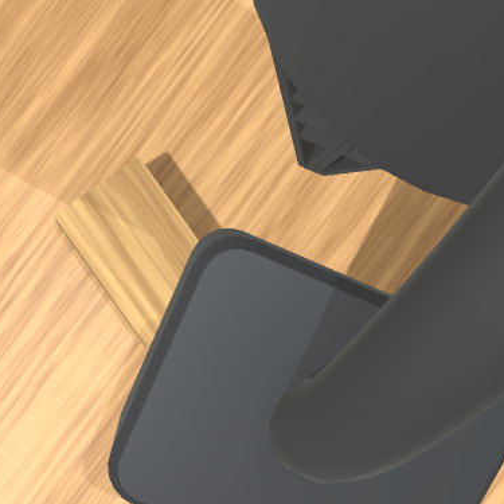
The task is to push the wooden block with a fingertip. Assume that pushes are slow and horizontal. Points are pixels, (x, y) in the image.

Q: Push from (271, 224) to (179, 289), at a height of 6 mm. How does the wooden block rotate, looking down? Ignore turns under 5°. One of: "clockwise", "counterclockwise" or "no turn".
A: clockwise
